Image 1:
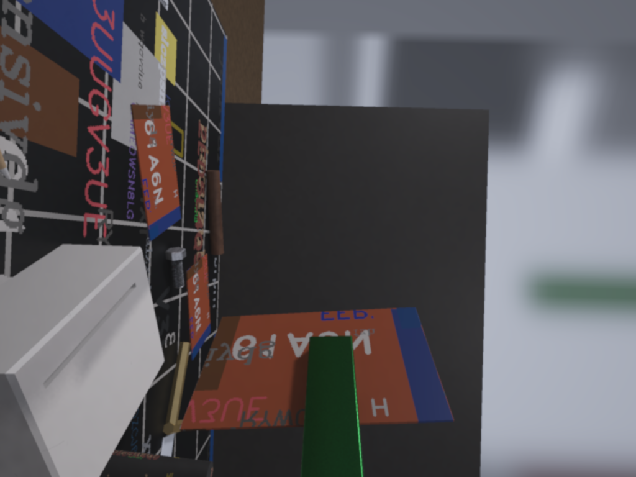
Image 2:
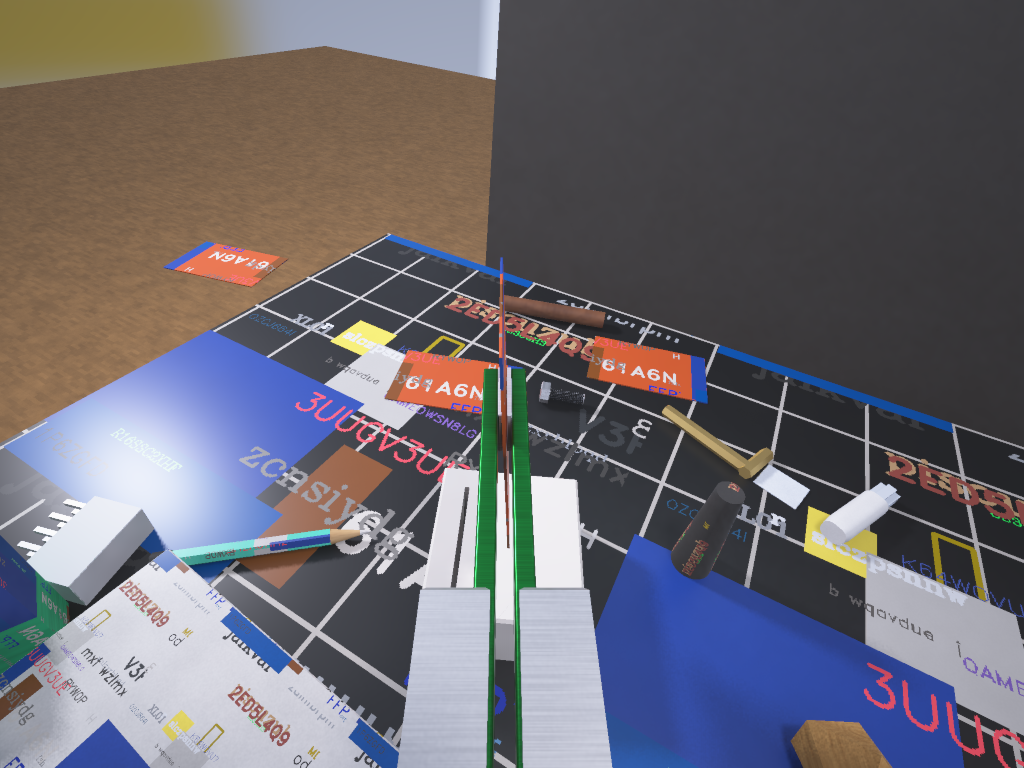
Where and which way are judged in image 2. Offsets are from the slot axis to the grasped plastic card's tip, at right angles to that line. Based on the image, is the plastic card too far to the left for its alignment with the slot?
No
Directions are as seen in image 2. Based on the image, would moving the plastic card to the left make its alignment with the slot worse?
No
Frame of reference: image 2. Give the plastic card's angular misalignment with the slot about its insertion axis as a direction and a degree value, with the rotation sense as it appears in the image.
anticlockwise 3.3 deg
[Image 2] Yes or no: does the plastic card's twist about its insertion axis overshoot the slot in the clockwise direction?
No
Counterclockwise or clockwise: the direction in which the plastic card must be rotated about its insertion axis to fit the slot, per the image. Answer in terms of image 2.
clockwise
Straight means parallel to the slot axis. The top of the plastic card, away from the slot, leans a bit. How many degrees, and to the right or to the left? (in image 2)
5.8° to the left
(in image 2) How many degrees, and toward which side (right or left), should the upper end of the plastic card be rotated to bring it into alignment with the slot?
5.8° to the right
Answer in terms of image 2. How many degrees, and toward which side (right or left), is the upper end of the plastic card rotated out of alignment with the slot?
5.8° to the left
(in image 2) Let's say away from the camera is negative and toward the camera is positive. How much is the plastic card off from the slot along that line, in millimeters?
-1.2 mm
